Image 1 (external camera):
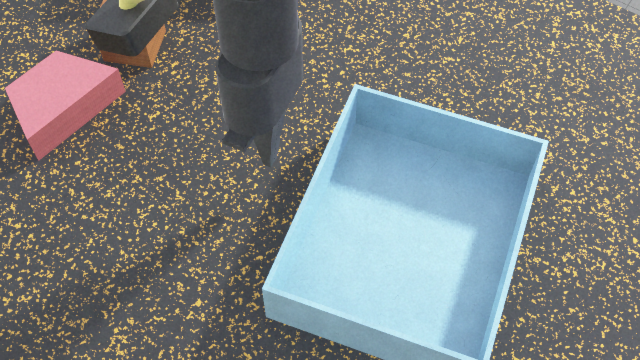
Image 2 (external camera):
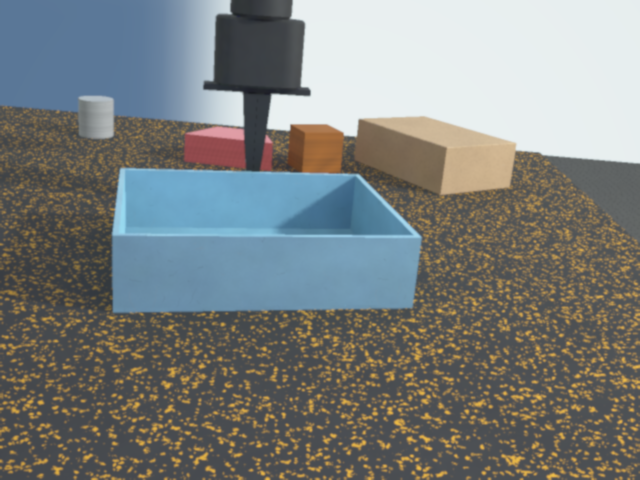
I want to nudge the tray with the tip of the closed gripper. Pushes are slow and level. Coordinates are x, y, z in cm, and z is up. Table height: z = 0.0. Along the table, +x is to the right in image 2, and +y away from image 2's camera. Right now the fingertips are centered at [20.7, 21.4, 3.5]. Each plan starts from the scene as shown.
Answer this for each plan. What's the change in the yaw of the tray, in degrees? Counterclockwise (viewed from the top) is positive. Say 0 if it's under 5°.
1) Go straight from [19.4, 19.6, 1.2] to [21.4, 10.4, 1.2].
0
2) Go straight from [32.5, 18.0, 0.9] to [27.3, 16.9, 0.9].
10
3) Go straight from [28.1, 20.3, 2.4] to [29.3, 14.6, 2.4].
-14
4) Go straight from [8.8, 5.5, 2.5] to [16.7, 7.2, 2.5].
0
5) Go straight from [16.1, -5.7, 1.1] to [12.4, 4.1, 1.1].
-23
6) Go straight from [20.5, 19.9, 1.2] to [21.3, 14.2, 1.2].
0
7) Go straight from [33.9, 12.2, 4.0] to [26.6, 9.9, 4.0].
0
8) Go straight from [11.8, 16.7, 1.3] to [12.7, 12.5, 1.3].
10
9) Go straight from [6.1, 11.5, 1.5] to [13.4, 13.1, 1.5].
-9
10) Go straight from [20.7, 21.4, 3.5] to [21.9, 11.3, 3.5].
0
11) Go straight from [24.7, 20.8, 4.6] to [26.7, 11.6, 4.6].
-18
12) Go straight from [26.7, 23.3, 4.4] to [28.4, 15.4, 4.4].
-10
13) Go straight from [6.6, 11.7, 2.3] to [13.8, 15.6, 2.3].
-15
